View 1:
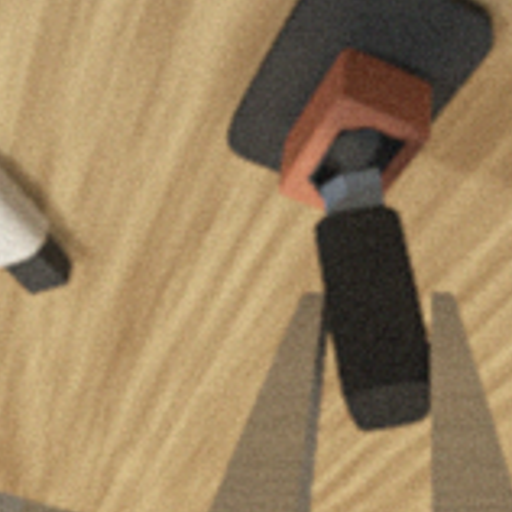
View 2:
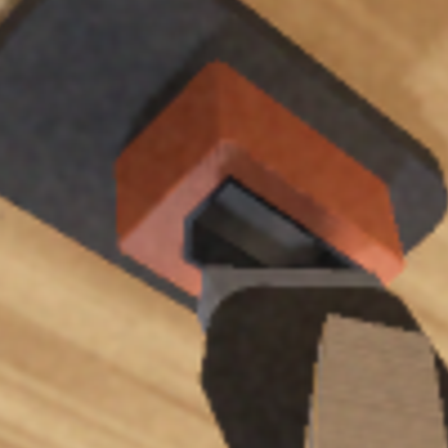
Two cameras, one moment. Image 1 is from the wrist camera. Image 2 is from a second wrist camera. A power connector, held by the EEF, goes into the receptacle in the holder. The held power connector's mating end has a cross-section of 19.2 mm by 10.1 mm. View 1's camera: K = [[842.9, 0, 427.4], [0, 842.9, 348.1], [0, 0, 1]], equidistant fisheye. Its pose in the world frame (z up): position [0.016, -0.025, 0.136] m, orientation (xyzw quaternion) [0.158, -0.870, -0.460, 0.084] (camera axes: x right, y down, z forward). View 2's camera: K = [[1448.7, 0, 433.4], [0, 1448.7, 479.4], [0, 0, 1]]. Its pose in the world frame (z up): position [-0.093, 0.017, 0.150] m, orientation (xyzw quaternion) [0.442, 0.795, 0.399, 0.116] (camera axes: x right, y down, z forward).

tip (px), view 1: (351, 205)
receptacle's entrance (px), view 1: (351, 166)
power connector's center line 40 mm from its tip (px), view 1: (391, 407)
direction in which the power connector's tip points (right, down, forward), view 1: [-0.20, -0.88, 0.43]
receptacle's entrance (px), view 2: (266, 257)
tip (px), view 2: (283, 308)
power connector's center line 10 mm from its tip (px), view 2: (310, 357)
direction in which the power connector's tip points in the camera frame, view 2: [-0.35, -0.59, 0.73]
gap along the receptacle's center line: 9.3 mm
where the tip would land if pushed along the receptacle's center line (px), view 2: (275, 254)
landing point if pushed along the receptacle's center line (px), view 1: (354, 169)

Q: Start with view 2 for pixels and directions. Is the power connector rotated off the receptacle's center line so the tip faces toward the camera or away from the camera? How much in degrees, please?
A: away, 9°

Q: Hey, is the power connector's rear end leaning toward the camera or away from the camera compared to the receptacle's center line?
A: toward

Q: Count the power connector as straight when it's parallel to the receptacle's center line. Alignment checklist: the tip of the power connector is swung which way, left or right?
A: left

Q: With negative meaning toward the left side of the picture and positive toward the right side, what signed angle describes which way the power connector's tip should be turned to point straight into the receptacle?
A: +11°

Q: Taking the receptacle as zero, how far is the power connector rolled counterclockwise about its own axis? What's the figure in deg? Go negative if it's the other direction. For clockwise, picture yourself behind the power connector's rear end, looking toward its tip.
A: 31

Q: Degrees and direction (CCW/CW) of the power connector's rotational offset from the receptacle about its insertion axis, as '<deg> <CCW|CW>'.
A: 31 CCW
